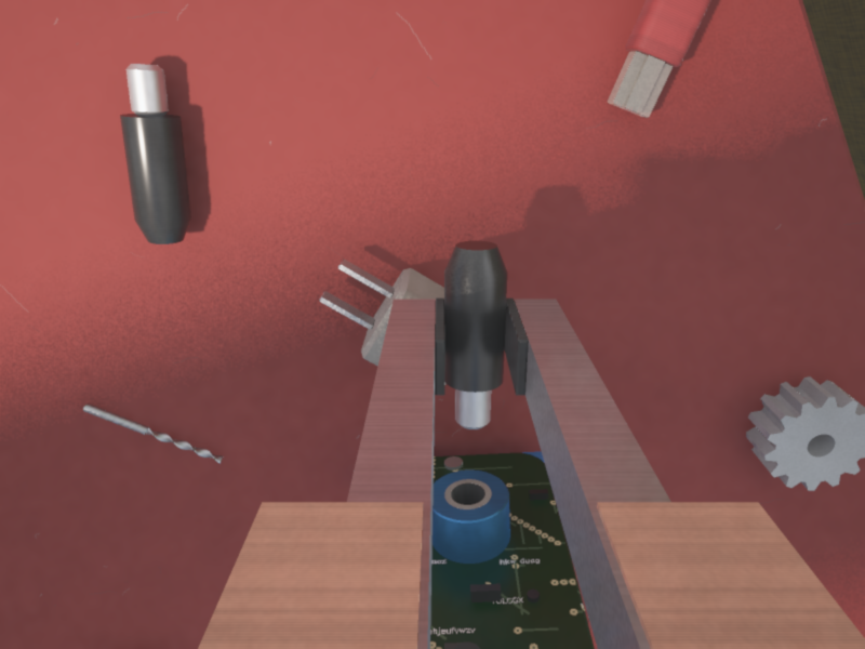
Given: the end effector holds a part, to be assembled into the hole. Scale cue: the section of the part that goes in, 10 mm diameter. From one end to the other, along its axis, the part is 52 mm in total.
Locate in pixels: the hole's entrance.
(468, 493)

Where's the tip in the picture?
(472, 423)

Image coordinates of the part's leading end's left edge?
(460, 423)

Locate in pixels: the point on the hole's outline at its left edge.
(450, 494)

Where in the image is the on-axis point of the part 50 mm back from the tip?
(476, 251)

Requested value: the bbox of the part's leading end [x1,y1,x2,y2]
[460, 417, 484, 429]

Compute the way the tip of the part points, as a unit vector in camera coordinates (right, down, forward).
[0.00, 0.94, 0.35]

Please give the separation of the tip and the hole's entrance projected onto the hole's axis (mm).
22.8 mm

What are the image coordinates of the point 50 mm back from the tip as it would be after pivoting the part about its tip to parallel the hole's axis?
(463, 253)

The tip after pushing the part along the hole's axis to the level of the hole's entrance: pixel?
(476, 488)

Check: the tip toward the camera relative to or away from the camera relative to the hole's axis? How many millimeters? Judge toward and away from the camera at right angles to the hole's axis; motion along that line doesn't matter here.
Away, 2.2 mm

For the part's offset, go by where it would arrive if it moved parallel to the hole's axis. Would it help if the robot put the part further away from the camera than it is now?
No

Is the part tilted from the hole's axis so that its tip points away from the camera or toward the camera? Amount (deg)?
Toward, 2 deg

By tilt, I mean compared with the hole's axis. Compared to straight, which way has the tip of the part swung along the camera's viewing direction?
Toward the camera

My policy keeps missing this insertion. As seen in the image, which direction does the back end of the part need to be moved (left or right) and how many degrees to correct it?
Left, 4 degrees

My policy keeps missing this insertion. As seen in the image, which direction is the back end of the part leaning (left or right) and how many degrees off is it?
Right, 4 degrees
